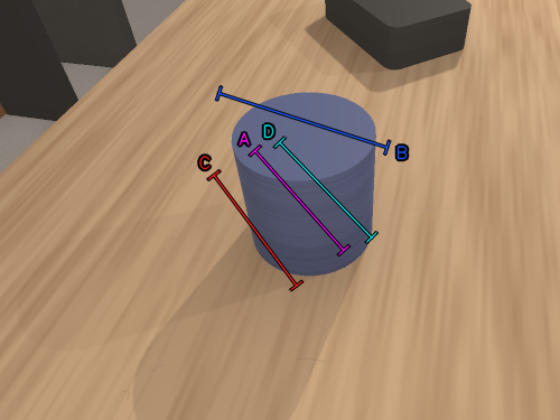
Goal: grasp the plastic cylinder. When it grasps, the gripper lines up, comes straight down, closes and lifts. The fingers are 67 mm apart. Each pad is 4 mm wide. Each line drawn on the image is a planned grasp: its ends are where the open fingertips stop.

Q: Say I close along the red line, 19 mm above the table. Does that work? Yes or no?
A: No
